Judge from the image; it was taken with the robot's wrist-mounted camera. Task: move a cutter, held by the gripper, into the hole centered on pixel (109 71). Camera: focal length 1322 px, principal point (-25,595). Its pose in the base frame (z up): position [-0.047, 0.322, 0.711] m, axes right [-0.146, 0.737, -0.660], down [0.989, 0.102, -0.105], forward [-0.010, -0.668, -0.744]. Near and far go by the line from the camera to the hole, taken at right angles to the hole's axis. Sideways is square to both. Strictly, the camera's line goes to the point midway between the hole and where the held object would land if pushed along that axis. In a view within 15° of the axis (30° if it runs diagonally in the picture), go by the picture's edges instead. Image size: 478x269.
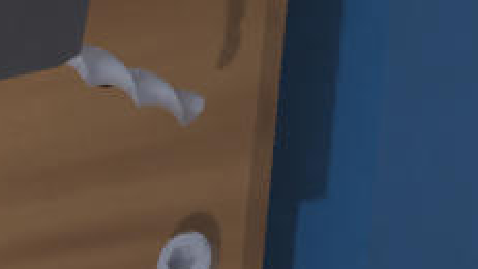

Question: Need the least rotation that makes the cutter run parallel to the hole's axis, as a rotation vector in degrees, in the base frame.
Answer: [3, -9, 0]
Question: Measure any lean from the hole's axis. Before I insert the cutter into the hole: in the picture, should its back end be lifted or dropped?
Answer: Lifted
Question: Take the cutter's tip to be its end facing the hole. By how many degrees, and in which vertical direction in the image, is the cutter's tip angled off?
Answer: 6° up
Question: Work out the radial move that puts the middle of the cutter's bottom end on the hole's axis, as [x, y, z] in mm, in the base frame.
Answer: [-8.2, -14.7, 0.0]
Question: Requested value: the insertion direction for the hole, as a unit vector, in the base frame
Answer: [0.00, 0.00, -1.00]
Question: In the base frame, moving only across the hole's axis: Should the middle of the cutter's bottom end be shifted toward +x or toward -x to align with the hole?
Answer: -x
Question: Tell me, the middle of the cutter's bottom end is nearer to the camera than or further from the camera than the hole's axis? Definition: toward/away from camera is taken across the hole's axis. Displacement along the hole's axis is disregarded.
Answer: Nearer
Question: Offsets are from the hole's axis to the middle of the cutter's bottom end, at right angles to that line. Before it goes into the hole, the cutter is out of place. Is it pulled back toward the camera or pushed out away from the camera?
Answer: Pulled back
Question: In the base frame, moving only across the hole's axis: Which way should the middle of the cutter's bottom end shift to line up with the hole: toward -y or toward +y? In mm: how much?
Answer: 14.7 mm -y
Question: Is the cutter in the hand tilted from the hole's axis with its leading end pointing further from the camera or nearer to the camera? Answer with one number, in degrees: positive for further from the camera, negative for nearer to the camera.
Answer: 8
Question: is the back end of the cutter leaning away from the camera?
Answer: no
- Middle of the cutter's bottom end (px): (193,111)
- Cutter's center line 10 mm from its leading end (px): (134,85)
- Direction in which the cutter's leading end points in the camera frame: [0.63, -0.06, 0.77]
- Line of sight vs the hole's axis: 45 degrees
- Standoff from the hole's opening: 5.0 mm
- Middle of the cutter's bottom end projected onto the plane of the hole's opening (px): (221,131)
